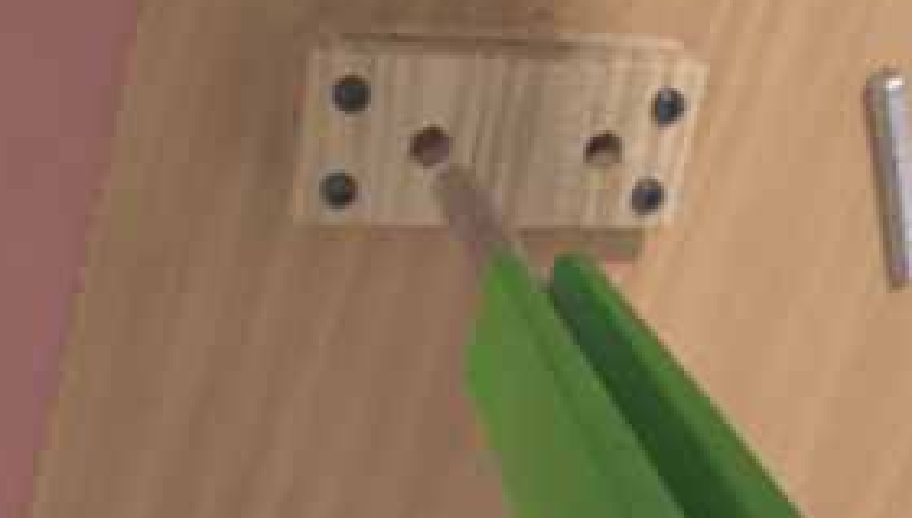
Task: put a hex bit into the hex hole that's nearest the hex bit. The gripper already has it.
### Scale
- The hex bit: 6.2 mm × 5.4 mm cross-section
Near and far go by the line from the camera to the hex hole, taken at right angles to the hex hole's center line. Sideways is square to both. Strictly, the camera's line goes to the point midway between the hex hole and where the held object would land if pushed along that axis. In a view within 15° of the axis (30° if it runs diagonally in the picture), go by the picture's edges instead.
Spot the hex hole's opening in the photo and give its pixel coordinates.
x=430, y=147
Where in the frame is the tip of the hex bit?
x=453, y=182
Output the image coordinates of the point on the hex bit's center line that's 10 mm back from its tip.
x=476, y=220
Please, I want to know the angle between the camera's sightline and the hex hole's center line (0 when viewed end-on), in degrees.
30
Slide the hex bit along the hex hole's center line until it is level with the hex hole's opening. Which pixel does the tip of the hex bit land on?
x=430, y=147
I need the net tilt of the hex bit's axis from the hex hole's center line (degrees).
0
